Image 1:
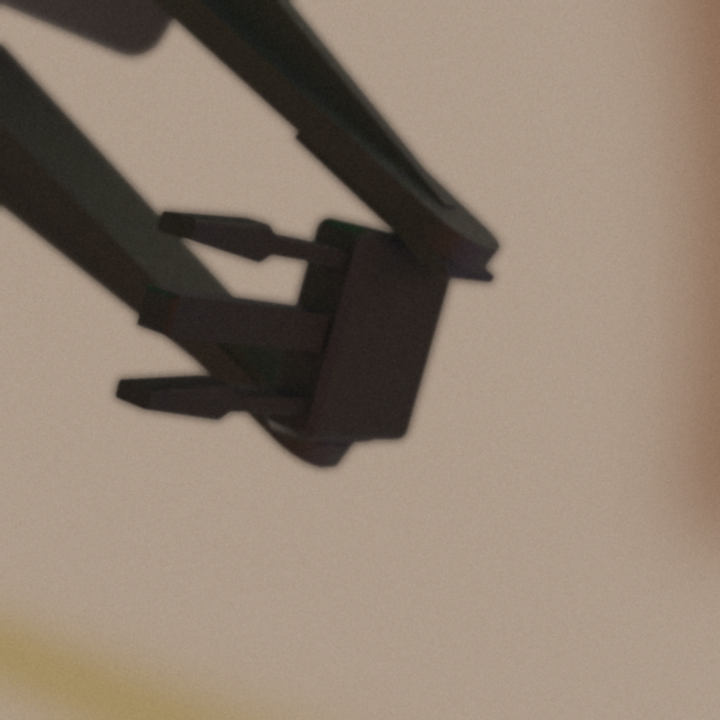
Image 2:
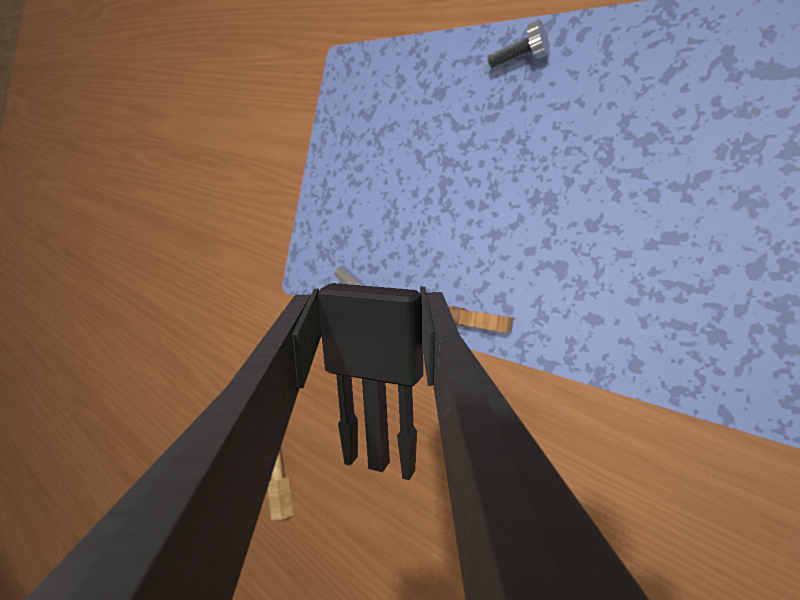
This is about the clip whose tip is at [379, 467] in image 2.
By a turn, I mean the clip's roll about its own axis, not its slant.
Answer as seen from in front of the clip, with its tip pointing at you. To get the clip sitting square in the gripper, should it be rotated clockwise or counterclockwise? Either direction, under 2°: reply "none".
Clockwise
